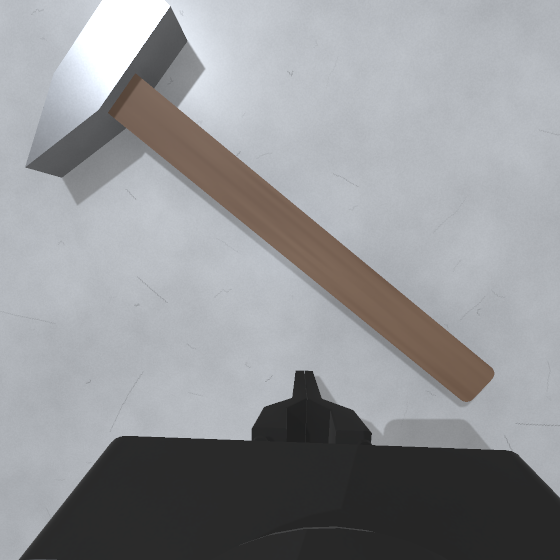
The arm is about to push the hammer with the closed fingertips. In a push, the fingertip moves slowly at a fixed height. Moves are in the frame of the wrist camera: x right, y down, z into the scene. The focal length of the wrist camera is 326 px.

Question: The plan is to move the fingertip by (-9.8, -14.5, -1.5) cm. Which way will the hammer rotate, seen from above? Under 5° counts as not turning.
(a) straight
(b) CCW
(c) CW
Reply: c
